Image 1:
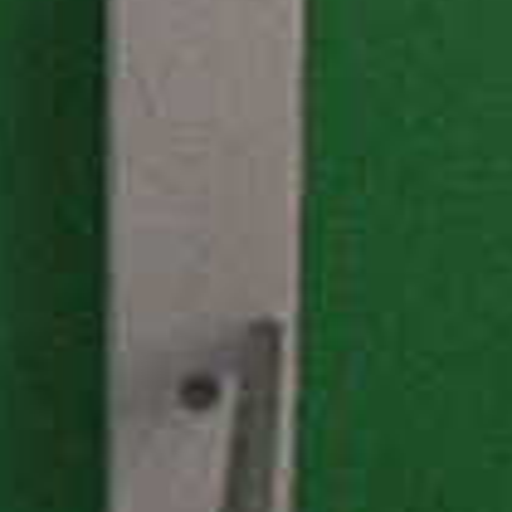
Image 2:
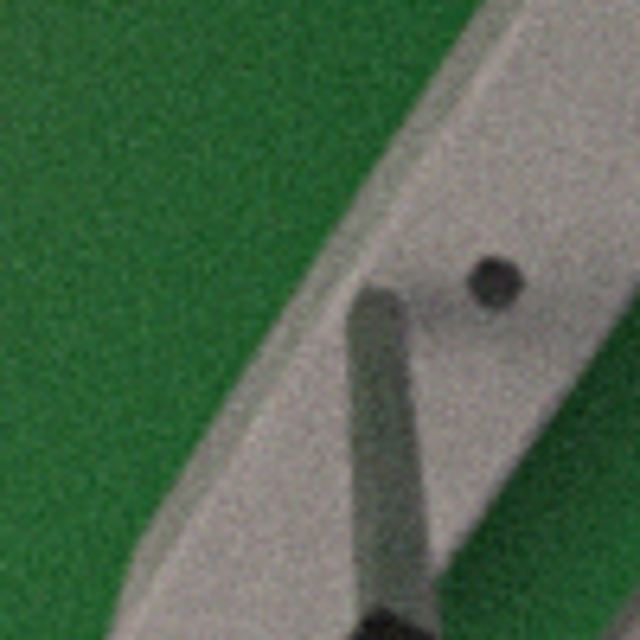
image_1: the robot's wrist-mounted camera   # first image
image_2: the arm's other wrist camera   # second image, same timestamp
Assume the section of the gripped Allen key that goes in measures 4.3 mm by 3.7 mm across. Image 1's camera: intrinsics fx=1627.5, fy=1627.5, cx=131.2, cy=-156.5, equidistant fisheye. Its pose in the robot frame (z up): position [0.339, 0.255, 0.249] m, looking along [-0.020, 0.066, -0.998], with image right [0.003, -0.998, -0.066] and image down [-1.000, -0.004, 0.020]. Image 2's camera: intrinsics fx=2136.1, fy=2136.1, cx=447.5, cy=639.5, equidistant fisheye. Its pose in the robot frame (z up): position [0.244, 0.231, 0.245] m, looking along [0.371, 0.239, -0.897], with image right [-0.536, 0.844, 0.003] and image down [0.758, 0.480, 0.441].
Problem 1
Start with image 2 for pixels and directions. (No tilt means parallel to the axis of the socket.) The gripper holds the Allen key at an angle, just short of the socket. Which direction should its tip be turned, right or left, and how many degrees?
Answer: Right, 3 degrees
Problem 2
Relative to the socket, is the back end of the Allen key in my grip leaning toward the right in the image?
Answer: Yes
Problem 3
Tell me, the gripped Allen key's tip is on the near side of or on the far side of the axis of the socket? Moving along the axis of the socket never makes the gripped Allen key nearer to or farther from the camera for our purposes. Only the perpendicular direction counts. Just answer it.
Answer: far side
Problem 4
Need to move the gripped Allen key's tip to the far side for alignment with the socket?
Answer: no
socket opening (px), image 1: (199, 394)
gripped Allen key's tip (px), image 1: (265, 335)
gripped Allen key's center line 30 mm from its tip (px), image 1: (252, 455)
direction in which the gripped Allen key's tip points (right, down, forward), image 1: [0.11, -0.04, 0.99]
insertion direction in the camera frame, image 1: [0.07, -0.02, 1.00]
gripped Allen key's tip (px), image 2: (374, 310)
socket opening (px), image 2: (495, 283)
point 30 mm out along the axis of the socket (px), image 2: (507, 424)
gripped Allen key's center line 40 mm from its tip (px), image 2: (390, 525)
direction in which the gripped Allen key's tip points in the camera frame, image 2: [-0.05, -0.45, 0.89]
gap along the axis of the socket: 0.2 mm
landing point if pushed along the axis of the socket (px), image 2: (374, 309)
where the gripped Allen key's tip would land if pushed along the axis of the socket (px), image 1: (265, 334)
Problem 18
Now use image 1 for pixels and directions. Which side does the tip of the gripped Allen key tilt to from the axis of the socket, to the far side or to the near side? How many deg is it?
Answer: near side, 1°
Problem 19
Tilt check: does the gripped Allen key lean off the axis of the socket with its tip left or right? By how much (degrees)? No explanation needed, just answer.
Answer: right, 3°
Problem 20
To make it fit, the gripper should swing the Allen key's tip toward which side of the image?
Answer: Left
